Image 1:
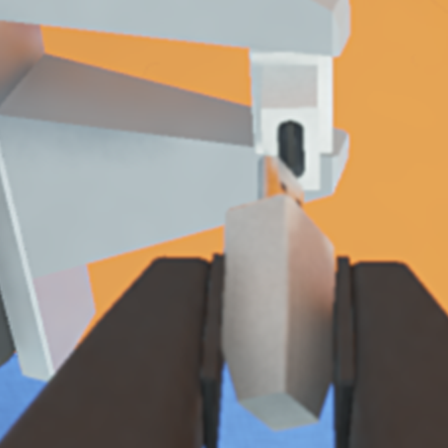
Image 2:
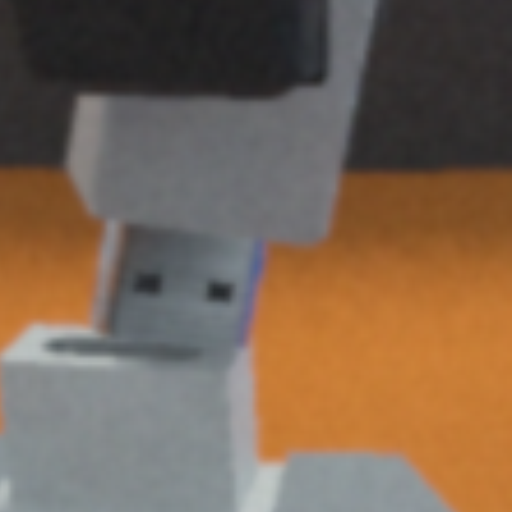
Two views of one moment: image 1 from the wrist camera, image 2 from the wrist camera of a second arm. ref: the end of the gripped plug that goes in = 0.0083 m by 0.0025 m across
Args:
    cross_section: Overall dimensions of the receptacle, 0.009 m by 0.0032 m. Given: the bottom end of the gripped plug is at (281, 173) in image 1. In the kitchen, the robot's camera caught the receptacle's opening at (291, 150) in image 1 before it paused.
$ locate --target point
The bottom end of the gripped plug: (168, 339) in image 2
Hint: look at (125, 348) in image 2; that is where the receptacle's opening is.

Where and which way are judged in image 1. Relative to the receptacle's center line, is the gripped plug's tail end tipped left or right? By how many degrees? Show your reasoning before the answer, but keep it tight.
Tip at (281, 173)
20 mm back along its center line: (279, 335)
If it were straight, that would be at (277, 310)
The difference has a component of 2.7 px right
At about 10.05 px/mm, that's 2.7 / 10.05 = 0.3 mm
Its tail end leans asin(0.3 / 20) = 1° that way, so its tip points left
=> right, 1 degree

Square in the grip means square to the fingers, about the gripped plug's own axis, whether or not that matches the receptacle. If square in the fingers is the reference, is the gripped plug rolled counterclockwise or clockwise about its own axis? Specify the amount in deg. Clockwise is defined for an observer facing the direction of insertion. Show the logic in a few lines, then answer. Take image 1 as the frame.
Across its tip, its midline runs from (271, 176) to (291, 170)
Square in the fingers, that would run from (269, 173) to (292, 173)
So it's rolled about 27° counterclockwise
=> counterclockwise, 27 degrees

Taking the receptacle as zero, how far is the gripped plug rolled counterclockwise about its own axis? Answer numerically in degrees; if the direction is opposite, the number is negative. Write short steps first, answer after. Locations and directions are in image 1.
Across its tip, its midline runs from (271, 176) to (291, 170)
Matched to the receptacle, that would run from (269, 173) to (292, 173)
So it's rolled about 25° counterclockwise
=> 25

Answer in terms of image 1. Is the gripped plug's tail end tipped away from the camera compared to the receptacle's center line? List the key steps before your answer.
If it were straight, the gripped plug would be seen about 42° from end-on
It's seen about 55° from end-on
Its tail end leans 55 - 42 = 13° away from the camera, so its tip points toward the camera
=> yes

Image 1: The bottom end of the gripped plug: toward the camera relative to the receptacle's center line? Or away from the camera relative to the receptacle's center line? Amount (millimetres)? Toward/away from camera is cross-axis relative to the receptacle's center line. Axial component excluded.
away, 2.7 mm

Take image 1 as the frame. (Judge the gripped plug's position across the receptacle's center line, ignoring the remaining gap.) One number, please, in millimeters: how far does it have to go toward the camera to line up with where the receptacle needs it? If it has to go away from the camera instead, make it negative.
+2.7 mm

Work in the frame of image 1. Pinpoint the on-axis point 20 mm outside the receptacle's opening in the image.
(288, 284)

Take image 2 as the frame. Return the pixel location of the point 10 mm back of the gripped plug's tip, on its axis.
(203, 154)

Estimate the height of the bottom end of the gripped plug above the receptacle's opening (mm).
1.0 mm

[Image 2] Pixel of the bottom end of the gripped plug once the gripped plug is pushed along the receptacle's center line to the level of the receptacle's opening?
(169, 357)

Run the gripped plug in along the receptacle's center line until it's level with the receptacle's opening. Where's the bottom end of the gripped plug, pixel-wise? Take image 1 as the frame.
(281, 168)

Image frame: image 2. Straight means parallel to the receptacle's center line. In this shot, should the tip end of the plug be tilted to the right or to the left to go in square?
It should be tilted to the right.

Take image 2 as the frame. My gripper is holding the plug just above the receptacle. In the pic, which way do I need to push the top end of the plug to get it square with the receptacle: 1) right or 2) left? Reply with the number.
2
